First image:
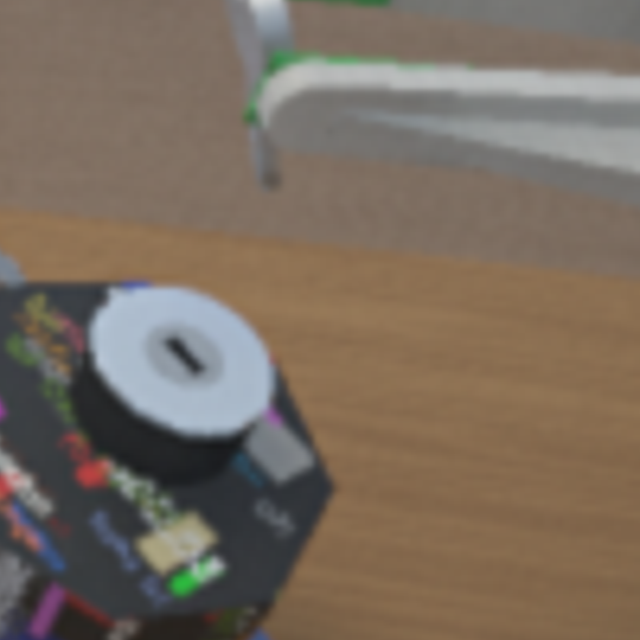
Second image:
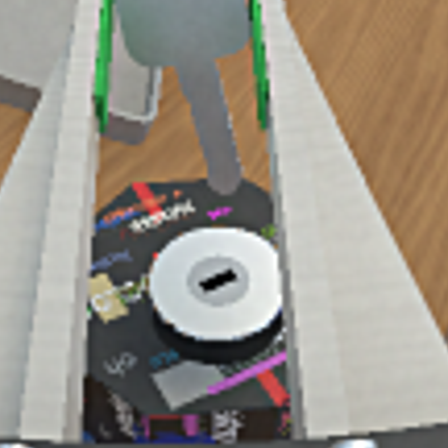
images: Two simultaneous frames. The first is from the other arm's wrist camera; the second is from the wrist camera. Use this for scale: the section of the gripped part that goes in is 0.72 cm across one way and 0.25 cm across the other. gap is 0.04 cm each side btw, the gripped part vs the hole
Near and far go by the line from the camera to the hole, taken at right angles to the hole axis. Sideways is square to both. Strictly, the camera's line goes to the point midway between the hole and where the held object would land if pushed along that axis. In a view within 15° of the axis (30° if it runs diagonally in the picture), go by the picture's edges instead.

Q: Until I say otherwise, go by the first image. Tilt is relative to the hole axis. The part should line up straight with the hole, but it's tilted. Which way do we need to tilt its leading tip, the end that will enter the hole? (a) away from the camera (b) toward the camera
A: b

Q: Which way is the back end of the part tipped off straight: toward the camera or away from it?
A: The back end is tipped toward the camera.

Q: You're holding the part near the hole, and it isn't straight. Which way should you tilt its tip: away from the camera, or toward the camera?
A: toward

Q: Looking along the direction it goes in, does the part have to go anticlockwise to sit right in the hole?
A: Yes

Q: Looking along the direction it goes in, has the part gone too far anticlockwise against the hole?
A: No

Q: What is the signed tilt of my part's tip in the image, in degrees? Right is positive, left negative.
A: 15°

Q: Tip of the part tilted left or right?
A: Right
